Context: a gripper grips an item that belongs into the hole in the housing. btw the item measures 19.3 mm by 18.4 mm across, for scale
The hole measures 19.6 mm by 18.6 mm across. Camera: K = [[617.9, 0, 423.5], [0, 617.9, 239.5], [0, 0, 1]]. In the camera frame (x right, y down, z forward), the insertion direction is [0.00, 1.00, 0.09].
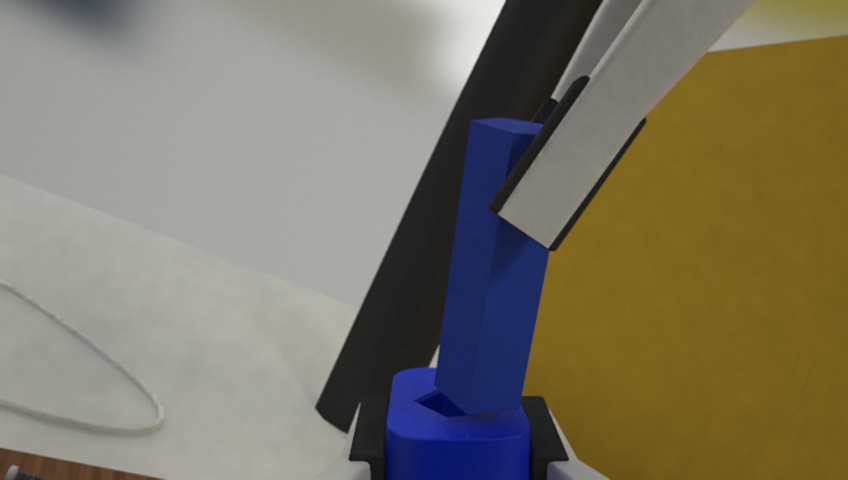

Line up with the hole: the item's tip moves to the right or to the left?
left

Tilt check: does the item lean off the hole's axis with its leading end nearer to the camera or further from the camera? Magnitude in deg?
further, 13°

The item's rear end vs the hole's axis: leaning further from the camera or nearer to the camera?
nearer

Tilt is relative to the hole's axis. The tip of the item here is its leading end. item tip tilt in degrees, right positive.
-8

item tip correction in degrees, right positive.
8

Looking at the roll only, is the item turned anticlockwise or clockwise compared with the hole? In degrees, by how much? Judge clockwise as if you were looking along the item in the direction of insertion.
0°

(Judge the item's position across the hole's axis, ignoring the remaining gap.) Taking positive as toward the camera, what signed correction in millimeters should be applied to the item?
-7 mm

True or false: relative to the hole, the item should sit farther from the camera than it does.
True
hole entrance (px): (460, 400)
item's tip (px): (478, 390)
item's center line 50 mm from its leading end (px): (515, 172)
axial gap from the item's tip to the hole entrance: 5 mm
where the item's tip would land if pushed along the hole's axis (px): (478, 412)
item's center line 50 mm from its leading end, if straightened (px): (480, 165)
